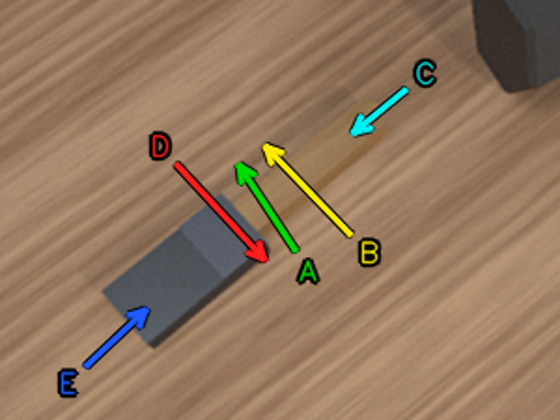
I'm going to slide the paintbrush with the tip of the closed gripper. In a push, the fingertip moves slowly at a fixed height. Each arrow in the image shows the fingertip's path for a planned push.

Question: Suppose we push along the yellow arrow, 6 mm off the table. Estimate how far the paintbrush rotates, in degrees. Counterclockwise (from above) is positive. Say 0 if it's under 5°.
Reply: 29
